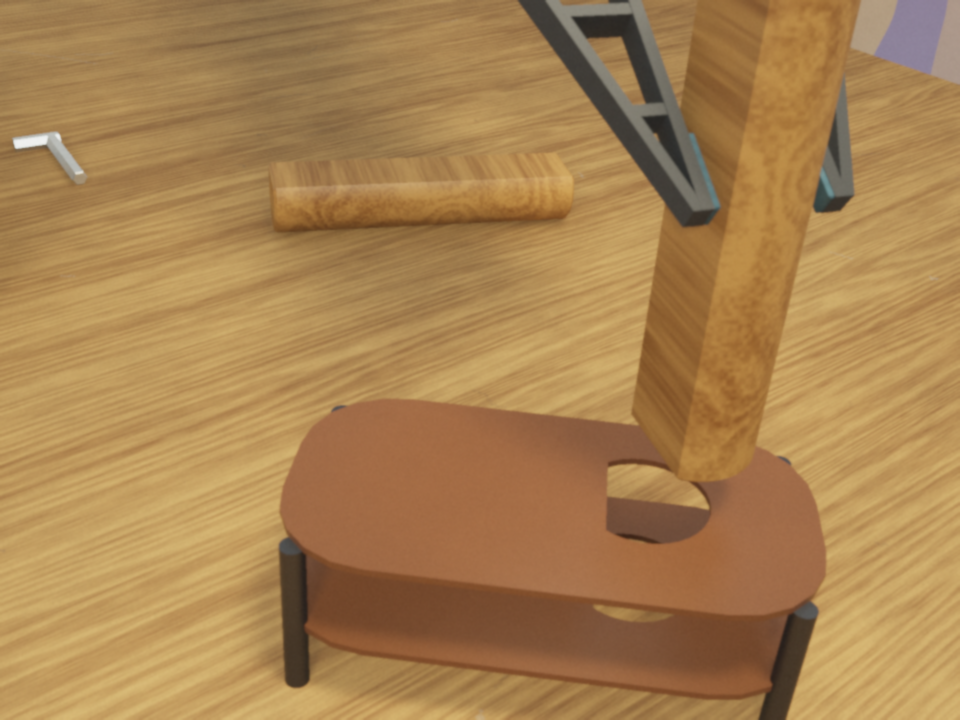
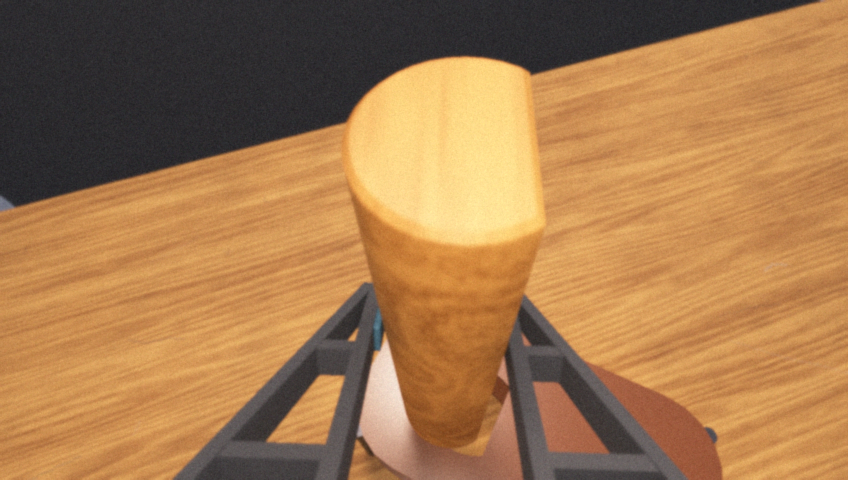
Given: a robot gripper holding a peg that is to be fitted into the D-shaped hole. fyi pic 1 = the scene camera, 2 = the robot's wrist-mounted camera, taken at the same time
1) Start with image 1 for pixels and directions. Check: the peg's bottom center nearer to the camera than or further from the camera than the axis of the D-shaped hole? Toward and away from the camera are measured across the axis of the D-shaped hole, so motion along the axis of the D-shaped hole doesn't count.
further

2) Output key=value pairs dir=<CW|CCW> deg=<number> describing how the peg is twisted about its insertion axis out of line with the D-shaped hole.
dir=CCW deg=24

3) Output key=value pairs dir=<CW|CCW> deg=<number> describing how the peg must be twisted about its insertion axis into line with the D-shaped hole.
dir=CW deg=24

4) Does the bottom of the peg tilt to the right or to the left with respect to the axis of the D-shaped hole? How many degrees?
0 degrees

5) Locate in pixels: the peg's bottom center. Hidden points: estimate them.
[686, 443]

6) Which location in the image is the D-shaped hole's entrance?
[645, 499]

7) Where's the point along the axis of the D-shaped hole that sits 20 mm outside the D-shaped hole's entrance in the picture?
[659, 416]

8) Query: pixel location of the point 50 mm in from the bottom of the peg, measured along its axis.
[733, 206]

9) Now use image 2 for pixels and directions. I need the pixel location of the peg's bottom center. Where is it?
[449, 400]

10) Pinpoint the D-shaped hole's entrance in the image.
[473, 409]

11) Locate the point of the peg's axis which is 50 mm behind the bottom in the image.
[454, 332]

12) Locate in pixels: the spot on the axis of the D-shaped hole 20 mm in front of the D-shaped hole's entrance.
[477, 390]

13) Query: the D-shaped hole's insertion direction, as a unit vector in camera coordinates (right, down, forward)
[0.01, 0.53, 0.85]

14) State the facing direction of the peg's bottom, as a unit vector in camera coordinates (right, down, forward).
[0.01, 0.53, 0.85]

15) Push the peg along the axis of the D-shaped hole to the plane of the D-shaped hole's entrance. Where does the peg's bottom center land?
[449, 410]

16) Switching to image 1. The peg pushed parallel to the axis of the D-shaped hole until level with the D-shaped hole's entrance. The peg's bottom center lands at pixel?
[677, 491]

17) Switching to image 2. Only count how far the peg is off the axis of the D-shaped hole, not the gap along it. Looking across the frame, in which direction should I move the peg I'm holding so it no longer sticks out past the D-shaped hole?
To the right.

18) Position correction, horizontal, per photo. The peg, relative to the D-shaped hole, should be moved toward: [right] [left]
Right
